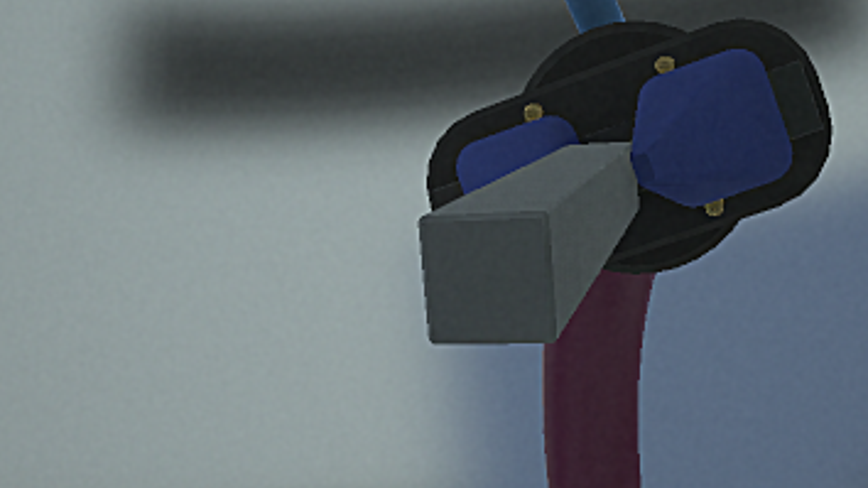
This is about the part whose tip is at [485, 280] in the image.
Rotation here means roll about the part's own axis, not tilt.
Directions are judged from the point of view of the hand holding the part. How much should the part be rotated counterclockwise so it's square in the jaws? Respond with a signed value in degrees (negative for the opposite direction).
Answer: -16

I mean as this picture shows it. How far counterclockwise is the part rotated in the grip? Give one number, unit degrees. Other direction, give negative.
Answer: -16

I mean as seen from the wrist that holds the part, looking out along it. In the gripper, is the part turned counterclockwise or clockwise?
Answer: counterclockwise

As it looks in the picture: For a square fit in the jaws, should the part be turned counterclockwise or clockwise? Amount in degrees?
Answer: 16° counterclockwise
